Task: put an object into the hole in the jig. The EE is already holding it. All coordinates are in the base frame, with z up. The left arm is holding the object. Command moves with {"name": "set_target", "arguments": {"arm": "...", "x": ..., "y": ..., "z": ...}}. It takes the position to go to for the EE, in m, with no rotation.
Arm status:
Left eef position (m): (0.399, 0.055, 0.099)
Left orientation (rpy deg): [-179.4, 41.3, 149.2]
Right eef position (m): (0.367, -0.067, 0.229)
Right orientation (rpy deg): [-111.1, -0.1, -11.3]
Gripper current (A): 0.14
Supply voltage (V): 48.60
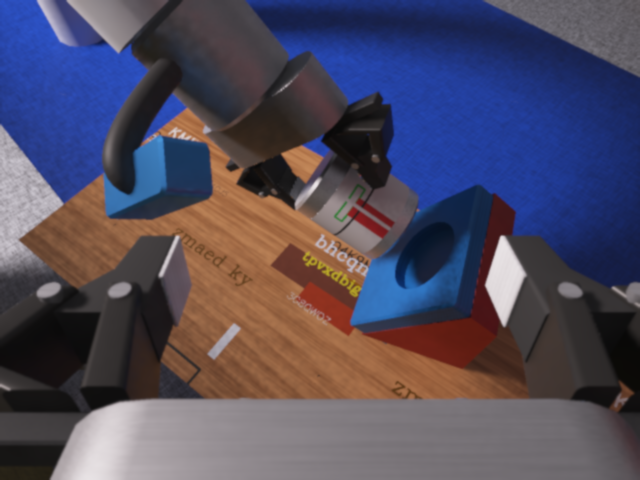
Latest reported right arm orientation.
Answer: [-111.1, -0.1, -11.3]
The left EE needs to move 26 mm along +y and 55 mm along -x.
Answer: {"name": "set_target", "arguments": {"arm": "left", "x": 0.344, "y": 0.081, "z": 0.099}}
